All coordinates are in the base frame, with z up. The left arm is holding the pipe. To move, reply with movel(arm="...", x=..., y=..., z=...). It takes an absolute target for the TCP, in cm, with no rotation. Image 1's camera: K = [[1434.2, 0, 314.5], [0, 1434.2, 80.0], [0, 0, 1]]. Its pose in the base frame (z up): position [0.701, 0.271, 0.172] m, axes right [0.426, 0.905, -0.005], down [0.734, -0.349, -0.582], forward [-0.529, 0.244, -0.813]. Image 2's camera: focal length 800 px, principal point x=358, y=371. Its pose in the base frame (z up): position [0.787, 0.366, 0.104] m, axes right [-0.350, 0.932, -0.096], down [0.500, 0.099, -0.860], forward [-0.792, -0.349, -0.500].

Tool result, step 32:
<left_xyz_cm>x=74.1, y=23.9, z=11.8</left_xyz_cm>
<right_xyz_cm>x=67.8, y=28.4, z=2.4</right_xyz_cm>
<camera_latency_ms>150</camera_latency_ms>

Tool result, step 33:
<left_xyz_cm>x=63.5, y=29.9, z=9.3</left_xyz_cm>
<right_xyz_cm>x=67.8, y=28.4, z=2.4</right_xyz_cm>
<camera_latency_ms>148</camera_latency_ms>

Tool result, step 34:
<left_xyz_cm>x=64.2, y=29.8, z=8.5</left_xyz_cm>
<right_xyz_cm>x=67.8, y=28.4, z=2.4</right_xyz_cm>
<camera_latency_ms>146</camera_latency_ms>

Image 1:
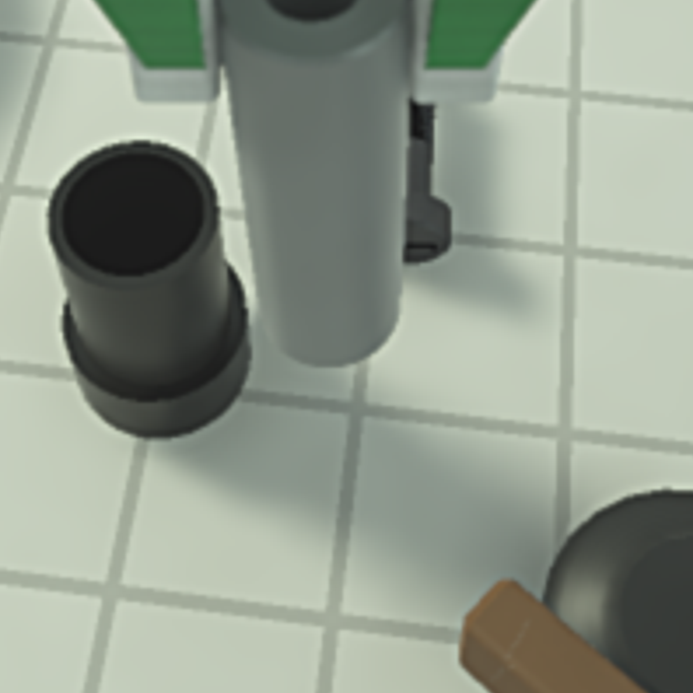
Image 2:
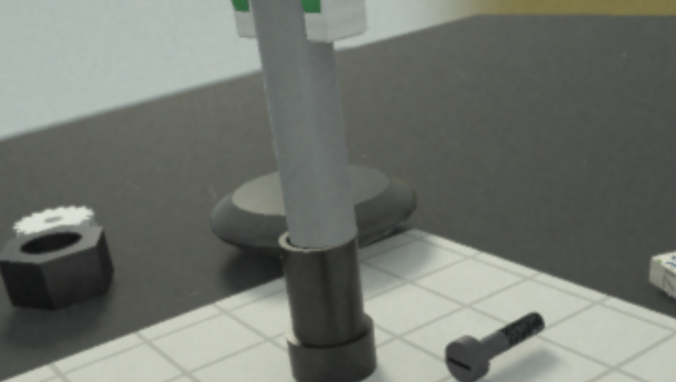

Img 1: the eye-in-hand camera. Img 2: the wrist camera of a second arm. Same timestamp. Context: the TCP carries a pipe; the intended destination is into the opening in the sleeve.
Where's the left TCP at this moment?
x=64.2, y=29.8, z=8.5
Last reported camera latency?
146 ms
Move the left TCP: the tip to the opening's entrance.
movel(arm="left", x=61.9, y=28.5, z=7.5)
